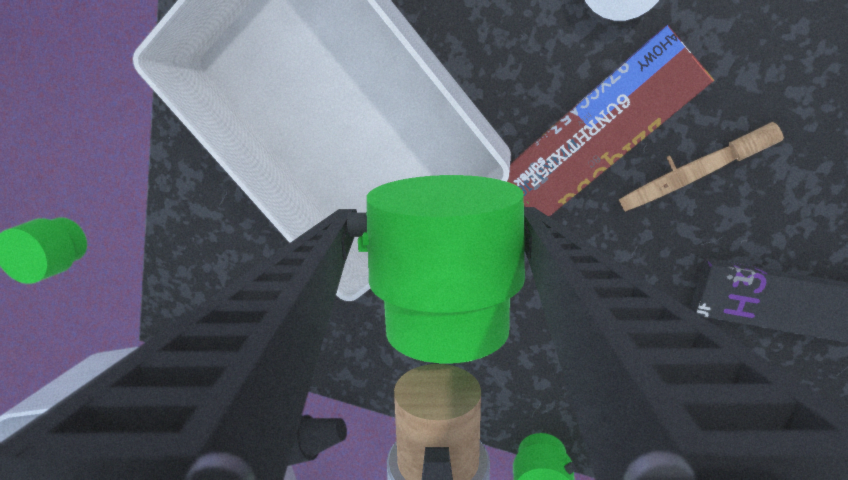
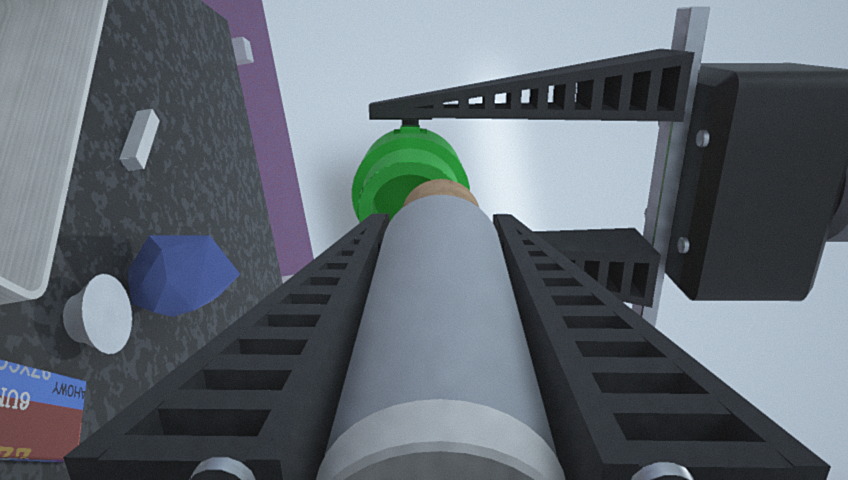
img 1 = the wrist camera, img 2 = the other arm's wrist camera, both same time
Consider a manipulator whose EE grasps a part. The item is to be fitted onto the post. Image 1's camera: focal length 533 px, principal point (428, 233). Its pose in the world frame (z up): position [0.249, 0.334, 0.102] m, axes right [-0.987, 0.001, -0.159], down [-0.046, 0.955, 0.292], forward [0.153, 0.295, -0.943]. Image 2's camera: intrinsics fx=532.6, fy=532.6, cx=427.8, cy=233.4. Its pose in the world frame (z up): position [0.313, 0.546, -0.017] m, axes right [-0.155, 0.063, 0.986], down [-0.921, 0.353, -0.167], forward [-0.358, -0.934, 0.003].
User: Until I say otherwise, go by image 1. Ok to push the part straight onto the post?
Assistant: Not yet. Tilt the part's rear end 2 degrees closer to the camera, pivoting on its leading end. Shift the part 3 mm left and 9 mm closer to the camera. Then guide it straight on.
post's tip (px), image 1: (437, 389)
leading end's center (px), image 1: (447, 329)
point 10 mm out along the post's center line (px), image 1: (437, 356)
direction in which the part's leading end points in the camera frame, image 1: [0.03, 0.94, 0.33]
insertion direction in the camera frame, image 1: [0.01, 0.93, 0.38]
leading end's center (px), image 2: (410, 212)
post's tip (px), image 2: (440, 217)
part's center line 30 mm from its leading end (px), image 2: (411, 182)
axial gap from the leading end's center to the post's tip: 12 mm
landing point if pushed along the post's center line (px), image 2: (408, 226)
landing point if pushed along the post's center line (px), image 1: (447, 368)
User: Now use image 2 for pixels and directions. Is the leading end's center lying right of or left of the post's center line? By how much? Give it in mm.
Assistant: left, 9 mm
